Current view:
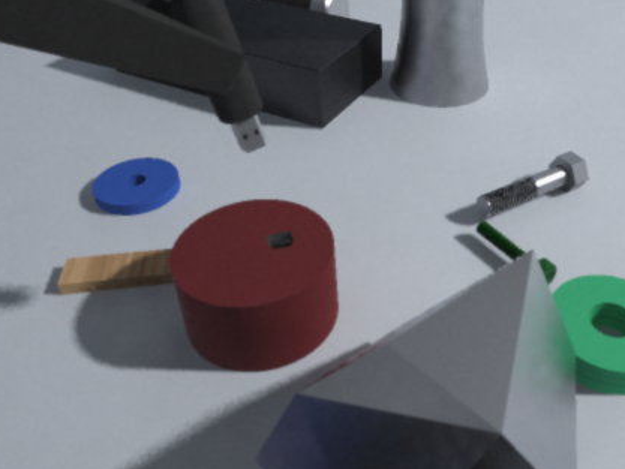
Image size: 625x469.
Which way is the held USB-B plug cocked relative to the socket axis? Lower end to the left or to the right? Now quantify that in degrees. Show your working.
Lower end at (253, 144)
30 mm back along its center line: (218, 56)
If it were straight, that would be at (240, 52)
The difference has a component of 22.7 px to the left
At about 3.77 px/mm, that's 22.7 / 3.77 = 6.0 mm
Its top leans asin(6.0 / 30) = 12° that way, so its lower end points to the right
Answer: 12° right
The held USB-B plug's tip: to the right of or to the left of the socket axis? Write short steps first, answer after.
Lower end at (253, 144), socket at (280, 240)
Gap along the axis ≈ 40.4 mm
Pushed straight in, it lands at (268, 245)
Its miss has a component of 12.7 px to the left
Scale that way ≈ 3.02 px/mm
Offset = 12.7 / 3.02 = 4.2 mm
Answer: left
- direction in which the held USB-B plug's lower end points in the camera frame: [0.17, 0.76, 0.62]
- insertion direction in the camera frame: [-0.02, 0.81, 0.59]
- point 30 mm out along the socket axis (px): (271, 167)
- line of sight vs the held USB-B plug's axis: 59°
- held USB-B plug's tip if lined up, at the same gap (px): (267, 139)
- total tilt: 12°
